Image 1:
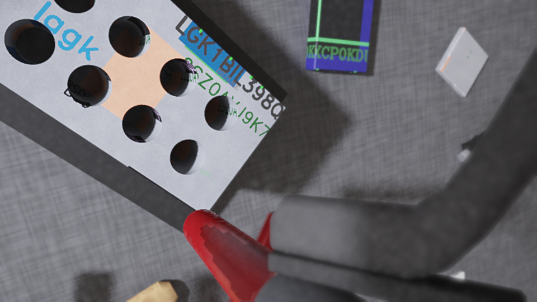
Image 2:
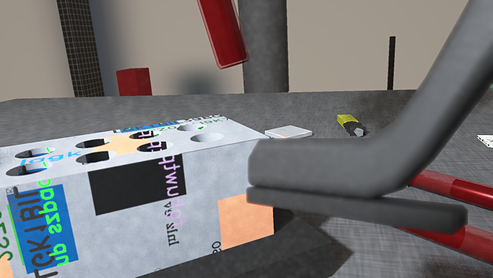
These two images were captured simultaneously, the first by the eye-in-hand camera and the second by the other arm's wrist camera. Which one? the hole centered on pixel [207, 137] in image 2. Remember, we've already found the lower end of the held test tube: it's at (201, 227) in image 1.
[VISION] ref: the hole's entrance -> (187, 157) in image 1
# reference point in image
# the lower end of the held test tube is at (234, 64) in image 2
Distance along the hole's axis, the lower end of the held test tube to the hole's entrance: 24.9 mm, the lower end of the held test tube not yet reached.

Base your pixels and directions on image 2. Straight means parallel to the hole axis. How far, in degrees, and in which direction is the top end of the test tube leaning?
13° to the left
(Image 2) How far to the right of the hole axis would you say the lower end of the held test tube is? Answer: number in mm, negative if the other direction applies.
10.9
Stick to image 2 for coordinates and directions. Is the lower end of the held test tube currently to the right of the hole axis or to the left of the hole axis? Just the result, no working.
right
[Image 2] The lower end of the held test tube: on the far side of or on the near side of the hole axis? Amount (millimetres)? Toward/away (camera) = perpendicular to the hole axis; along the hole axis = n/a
near side, 9.9 mm
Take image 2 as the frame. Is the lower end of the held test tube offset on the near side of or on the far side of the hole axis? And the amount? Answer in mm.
near side, 9.9 mm
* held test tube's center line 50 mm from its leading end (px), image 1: (257, 279)
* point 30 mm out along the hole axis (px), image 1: (218, 180)
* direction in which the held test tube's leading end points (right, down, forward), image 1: [-0.33, 0.00, 0.94]
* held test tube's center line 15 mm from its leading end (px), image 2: (219, 15)
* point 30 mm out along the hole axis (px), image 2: (198, 49)
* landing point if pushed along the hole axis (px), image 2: (240, 142)
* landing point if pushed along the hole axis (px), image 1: (179, 200)
